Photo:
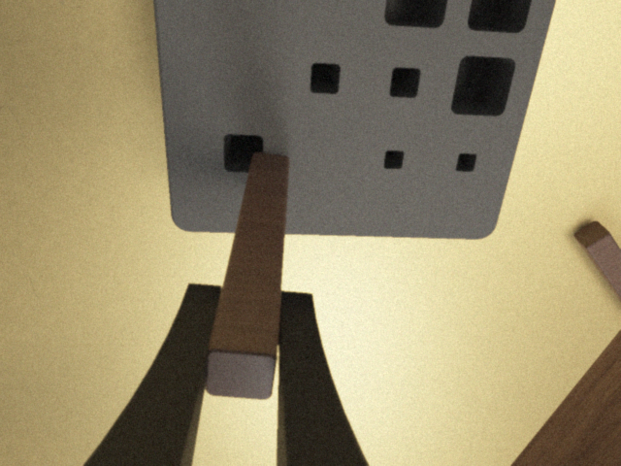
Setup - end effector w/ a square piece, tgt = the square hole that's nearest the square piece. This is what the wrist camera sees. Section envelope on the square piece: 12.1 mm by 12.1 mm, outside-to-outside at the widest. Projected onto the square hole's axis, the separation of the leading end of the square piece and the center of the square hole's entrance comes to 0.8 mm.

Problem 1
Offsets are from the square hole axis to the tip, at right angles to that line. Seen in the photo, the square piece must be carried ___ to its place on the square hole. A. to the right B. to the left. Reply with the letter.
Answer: B

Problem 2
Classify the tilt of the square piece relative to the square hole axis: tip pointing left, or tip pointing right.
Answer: Right

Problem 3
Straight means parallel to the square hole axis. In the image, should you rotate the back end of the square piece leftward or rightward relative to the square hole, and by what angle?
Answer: Rightward, 2°

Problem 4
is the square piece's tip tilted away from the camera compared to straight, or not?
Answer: no

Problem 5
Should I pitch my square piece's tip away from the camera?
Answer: Yes.

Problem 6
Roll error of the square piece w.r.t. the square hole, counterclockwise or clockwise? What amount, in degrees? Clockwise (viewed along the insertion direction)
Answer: 4° clockwise

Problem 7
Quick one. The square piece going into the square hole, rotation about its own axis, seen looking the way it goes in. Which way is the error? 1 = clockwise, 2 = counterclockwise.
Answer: 1

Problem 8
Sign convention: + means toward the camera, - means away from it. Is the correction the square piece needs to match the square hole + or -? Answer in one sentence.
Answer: The correction is +.

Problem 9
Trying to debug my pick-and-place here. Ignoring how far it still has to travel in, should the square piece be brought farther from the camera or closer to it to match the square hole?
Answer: Closer

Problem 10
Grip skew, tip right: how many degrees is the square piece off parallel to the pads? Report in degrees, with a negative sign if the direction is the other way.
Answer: 2

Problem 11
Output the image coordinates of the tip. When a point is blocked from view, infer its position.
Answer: (270, 170)

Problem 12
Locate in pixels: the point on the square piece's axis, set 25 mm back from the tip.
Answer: (264, 207)

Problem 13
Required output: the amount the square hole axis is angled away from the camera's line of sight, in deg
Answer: 18

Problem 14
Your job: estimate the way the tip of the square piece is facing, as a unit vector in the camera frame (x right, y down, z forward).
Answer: [-0.01, -0.53, 0.85]

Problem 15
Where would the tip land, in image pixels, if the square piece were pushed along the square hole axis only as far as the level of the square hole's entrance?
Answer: (270, 169)

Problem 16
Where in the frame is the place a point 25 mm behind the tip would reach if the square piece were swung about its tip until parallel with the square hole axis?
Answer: (268, 201)
